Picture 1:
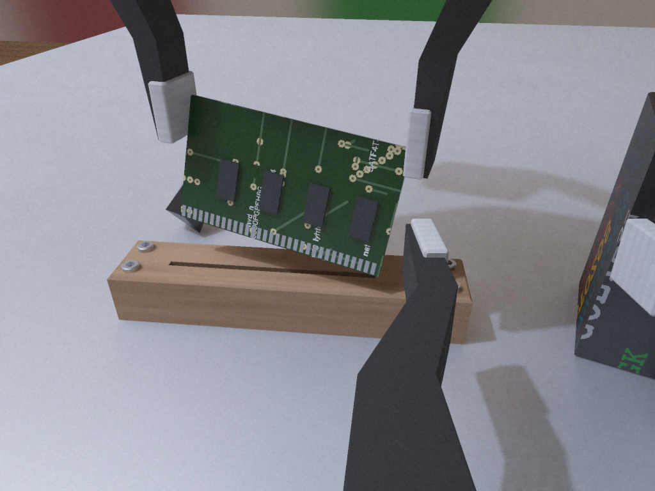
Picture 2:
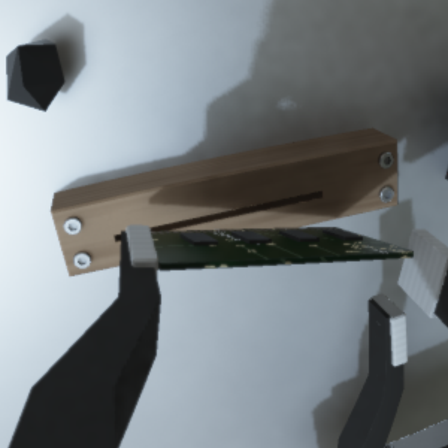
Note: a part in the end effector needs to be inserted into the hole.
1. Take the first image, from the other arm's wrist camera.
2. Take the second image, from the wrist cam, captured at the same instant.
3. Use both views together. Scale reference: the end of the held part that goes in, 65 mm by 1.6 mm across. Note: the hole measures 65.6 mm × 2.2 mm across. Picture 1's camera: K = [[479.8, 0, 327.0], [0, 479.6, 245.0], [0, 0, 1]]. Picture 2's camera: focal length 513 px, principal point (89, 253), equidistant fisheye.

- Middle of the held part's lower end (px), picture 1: (275, 244)
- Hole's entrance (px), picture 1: (270, 269)
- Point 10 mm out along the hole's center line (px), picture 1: (269, 242)
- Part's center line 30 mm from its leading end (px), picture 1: (291, 146)
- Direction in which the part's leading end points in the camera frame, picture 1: [-0.19, 0.91, 0.36]
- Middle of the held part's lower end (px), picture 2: (238, 231)
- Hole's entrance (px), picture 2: (222, 215)
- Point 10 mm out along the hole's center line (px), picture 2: (230, 228)
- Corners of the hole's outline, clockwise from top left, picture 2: (116, 235), (320, 191), (321, 198), (118, 241)
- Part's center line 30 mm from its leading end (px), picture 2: (289, 253)
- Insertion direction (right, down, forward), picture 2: [0.00, -0.43, 0.90]
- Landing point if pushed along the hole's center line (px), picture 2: (230, 218)
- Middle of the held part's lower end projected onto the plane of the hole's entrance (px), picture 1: (277, 271)

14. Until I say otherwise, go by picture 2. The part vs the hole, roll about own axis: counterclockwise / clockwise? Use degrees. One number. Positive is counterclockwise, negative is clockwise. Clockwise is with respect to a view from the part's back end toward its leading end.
-13

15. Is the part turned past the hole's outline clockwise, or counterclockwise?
clockwise

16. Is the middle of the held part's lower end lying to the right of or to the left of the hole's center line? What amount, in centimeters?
Right, 0.25 cm

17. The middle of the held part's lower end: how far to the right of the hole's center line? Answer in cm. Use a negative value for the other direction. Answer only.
0.25

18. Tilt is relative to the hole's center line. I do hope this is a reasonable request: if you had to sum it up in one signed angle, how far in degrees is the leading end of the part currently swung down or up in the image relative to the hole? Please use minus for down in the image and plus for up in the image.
-14°

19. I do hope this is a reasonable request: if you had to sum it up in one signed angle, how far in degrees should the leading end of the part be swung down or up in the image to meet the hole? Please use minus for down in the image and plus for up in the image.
+14°

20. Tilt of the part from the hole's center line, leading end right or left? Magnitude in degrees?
Left, 7°

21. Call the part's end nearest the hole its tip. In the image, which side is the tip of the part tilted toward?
Left
